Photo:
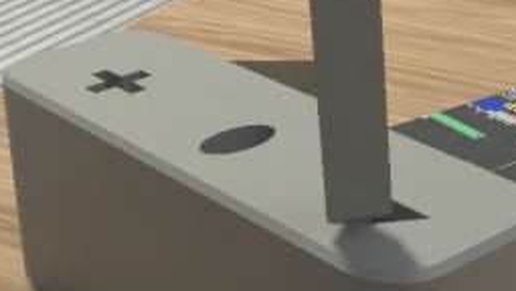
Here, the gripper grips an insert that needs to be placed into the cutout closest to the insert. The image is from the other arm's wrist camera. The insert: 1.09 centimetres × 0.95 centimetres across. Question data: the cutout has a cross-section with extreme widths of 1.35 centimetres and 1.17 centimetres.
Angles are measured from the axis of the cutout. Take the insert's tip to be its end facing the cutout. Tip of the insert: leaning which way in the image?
Right
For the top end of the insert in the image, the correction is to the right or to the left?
right
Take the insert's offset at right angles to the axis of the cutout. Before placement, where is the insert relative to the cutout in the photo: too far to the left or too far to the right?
It's too far to the left.
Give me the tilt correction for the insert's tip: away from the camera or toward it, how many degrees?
Away from the camera, 6°
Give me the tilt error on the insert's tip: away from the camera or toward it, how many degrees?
Toward the camera, 6°
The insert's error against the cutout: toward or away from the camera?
Toward
